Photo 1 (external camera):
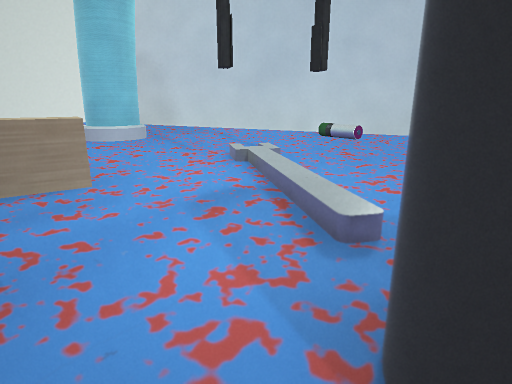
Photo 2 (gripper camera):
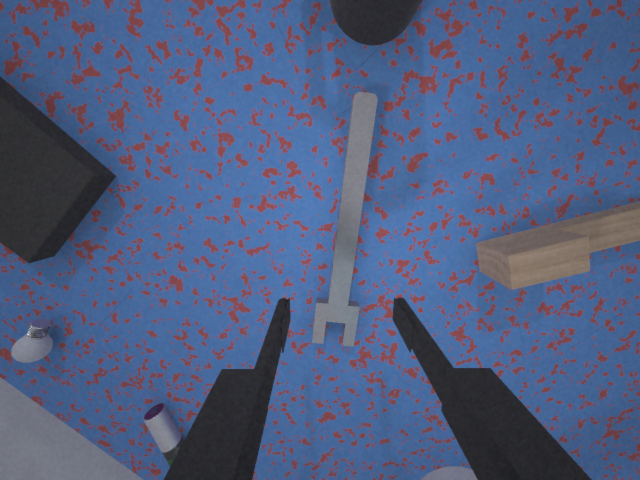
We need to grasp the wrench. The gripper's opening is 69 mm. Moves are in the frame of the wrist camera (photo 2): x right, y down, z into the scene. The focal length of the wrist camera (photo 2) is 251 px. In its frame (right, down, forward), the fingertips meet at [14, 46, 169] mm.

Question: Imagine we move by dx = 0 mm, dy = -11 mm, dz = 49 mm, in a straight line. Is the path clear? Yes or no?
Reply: Yes
